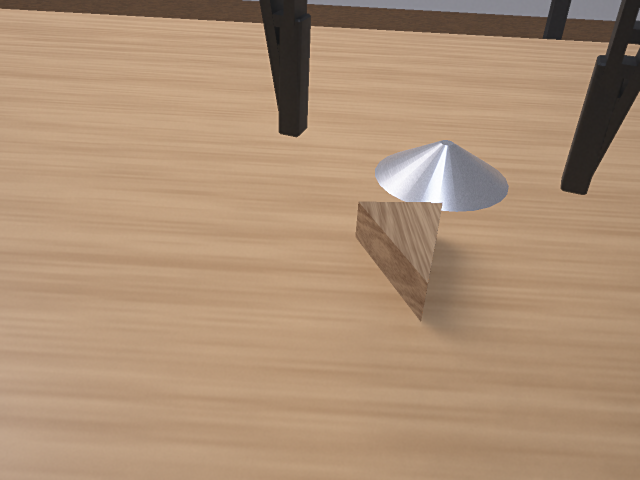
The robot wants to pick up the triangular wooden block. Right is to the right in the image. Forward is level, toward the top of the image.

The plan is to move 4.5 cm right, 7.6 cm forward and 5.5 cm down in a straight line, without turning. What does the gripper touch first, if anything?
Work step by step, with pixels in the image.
Path of the gripper's tip: (424, 157) to (483, 197)
Height above the table: 5.3 cm to -0.1 cm
After 9.4 cm, a finger hits the steel cone at (394, 173).
Answer: The steel cone
